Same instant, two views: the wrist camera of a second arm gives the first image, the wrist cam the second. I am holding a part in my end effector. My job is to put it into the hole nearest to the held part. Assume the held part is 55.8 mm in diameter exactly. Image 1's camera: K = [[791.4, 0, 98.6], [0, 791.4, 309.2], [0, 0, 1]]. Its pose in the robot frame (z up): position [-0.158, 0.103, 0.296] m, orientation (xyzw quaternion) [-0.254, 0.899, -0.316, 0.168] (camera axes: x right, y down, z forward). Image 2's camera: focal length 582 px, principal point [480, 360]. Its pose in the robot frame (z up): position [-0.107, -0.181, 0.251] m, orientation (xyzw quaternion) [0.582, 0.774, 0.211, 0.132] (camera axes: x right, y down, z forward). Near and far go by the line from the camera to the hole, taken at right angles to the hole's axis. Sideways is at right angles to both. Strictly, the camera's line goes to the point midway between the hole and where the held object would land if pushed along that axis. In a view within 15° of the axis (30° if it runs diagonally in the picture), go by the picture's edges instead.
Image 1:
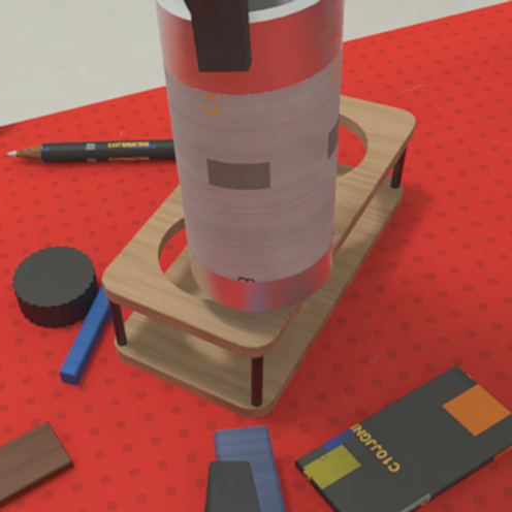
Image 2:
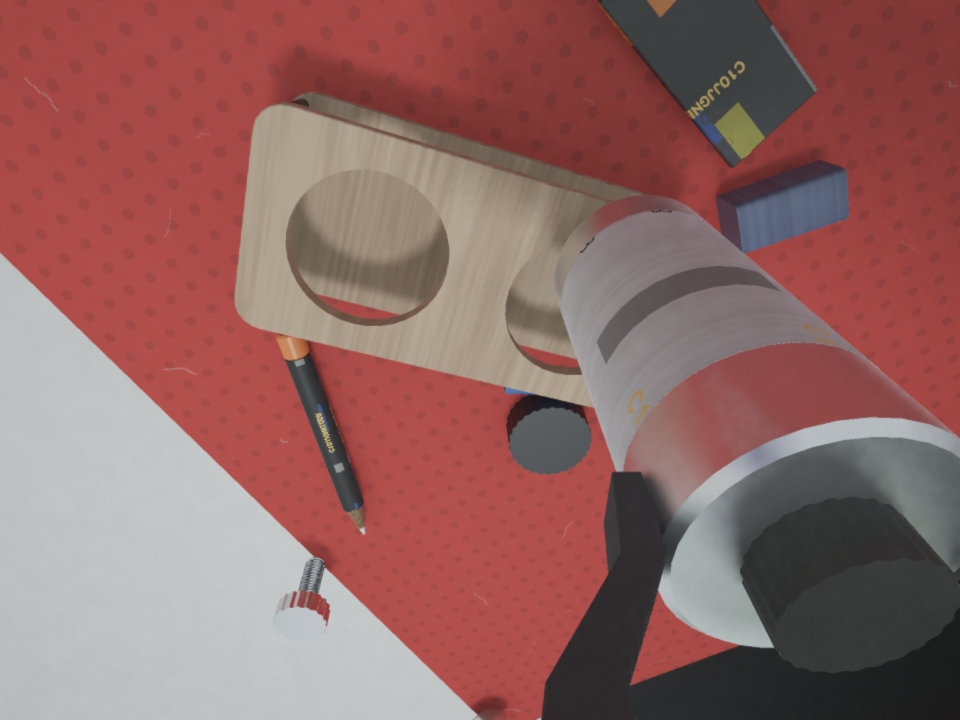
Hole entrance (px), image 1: [224, 250]
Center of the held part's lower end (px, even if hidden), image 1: [260, 263]
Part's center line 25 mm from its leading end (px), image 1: [258, 217]
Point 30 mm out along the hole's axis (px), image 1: [222, 198]
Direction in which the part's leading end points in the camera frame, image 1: [0.18, 0.66, 0.73]
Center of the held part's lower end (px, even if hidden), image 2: [632, 273]
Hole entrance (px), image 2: [580, 309]
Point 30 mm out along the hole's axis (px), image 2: [598, 346]
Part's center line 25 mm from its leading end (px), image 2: [653, 304]
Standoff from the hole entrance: 10.5 mm
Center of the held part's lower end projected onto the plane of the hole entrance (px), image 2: [625, 262]
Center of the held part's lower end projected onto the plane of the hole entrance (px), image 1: [260, 280]
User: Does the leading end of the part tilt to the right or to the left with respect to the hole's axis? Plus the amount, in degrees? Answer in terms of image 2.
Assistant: 2° right
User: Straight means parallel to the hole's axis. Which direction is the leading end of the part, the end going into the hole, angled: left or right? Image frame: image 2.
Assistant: right
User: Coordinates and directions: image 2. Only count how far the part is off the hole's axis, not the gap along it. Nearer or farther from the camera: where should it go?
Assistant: farther
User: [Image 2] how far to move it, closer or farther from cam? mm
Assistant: farther, 7.0 mm
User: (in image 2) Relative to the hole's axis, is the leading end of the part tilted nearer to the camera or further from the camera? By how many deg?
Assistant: 2° nearer
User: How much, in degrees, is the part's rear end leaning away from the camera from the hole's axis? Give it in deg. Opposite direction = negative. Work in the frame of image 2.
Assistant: 2
